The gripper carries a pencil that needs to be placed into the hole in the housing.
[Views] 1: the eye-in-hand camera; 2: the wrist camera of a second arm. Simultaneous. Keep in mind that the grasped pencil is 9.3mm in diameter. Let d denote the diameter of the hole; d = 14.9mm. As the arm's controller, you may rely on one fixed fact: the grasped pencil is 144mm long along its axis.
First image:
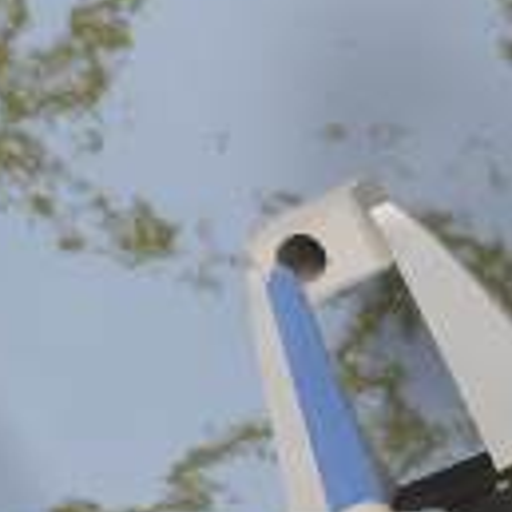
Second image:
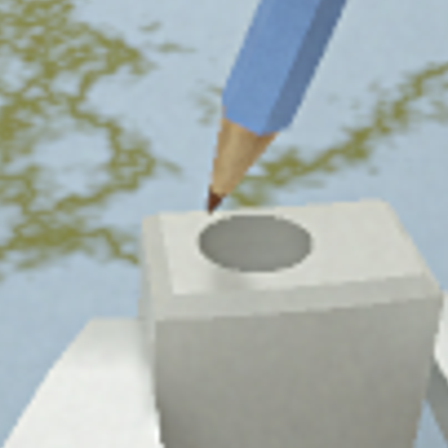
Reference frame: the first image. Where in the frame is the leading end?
(276, 262)
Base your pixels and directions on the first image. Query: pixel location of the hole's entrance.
(301, 259)
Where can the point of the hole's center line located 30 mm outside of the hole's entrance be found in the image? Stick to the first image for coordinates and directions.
(276, 285)
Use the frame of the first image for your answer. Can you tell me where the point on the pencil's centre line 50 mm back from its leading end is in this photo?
(298, 330)
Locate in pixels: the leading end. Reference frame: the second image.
(208, 211)
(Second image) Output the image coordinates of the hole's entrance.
(255, 242)
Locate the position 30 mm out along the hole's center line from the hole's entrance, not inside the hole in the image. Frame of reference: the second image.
(269, 29)
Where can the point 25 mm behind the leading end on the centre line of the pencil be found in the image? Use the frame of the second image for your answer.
(276, 62)
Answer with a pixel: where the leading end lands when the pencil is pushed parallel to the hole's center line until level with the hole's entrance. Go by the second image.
(207, 234)
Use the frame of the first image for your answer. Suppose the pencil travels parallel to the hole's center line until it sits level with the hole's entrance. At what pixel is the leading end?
(278, 260)
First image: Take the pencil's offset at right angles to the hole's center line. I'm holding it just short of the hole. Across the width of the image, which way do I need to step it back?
To the right.
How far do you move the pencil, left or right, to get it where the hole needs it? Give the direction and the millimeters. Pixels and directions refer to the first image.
6 mm right
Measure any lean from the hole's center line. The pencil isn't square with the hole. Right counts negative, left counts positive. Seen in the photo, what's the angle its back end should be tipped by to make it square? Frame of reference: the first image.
19°
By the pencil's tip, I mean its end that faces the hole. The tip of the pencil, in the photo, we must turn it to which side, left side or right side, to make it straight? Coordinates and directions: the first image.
right
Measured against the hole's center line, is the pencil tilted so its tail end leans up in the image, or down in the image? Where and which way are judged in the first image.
down
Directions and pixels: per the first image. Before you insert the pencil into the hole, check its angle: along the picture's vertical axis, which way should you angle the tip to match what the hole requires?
Down
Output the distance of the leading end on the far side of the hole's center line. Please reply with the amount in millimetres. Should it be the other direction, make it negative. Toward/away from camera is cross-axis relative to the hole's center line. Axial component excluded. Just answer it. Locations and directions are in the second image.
2
